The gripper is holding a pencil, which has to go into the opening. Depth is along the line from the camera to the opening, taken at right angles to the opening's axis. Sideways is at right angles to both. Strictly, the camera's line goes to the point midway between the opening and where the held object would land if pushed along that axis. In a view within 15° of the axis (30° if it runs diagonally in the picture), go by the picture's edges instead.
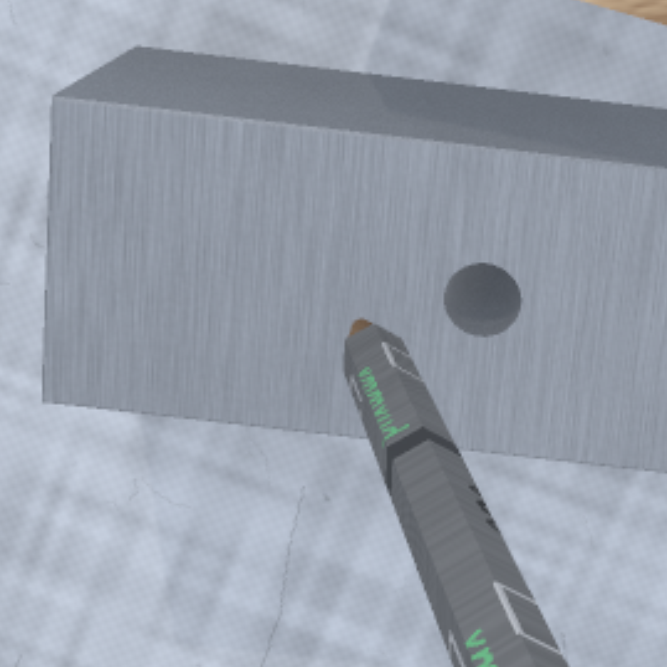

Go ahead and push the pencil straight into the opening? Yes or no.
No. Tilt the pencil's back end 15° to the left and 10° away from the viewer, pivoting on its leading end. Shift the pencil 12.8 mm to the right and 8.5 mm toward the viewer. Then push it straight in.
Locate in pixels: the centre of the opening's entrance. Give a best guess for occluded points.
[482, 300]
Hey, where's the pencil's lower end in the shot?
[357, 319]
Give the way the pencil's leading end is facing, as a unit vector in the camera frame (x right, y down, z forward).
[-0.30, -0.17, 0.94]
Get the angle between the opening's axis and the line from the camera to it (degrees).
20
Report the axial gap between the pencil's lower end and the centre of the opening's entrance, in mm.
0.3
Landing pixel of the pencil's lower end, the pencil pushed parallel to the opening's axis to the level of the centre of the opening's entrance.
[357, 318]
